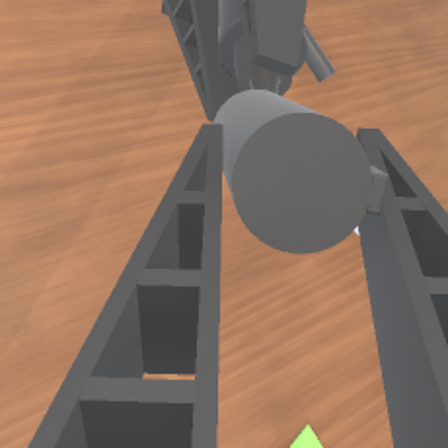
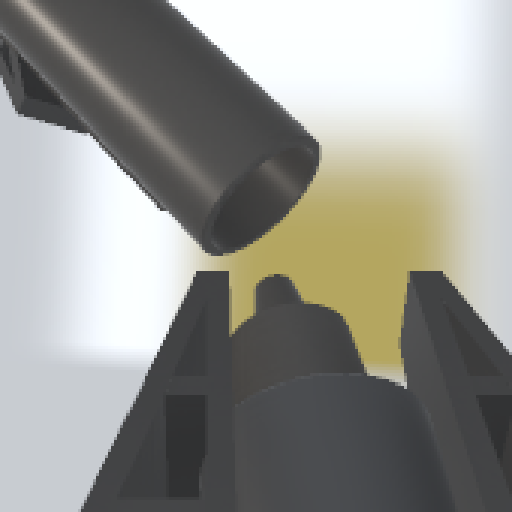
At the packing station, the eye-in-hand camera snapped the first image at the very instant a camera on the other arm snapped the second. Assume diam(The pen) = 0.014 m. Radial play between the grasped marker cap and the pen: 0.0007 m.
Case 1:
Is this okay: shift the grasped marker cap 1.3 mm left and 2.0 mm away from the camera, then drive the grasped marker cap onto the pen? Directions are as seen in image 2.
Not yet. Swing the grasped marker cap's rear end 28° right and 20° away from the camera, pivoting on its leading end. Then make that move, and slide it straight on.

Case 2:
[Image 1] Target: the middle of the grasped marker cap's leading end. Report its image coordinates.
(255, 132)

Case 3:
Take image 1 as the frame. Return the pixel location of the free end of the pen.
(265, 100)

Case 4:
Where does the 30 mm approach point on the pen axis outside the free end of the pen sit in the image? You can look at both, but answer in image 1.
(272, 202)

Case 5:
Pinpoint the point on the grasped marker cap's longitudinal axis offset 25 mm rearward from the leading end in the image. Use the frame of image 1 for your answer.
(272, 151)

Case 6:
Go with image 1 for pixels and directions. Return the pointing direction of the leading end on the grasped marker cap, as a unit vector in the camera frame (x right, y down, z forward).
[-0.05, -0.01, 1.00]

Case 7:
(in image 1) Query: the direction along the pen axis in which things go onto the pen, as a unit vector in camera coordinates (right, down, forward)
[0.02, -0.56, 0.83]

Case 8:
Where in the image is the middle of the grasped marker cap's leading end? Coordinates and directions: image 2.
(264, 198)

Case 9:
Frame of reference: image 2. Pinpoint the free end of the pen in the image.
(274, 288)

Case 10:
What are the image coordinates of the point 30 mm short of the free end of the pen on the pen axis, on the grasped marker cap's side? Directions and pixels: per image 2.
(230, 111)

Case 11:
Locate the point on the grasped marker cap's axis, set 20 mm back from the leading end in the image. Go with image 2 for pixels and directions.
(155, 90)

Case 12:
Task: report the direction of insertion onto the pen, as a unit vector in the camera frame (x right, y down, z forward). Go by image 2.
[0.14, 0.65, -0.75]

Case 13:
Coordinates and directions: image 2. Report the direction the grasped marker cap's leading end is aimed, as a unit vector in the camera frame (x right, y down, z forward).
[0.63, 0.63, -0.45]

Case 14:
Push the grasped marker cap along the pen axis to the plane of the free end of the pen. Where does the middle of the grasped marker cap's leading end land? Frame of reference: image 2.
(283, 272)

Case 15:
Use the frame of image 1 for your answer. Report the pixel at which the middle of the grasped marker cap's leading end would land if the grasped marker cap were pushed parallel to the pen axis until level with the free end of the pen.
(254, 99)

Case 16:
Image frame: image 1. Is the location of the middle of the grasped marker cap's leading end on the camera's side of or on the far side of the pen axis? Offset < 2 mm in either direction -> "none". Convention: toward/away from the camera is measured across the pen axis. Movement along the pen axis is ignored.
none

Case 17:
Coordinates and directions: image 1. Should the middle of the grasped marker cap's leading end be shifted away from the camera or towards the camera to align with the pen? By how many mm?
0.5 mm away
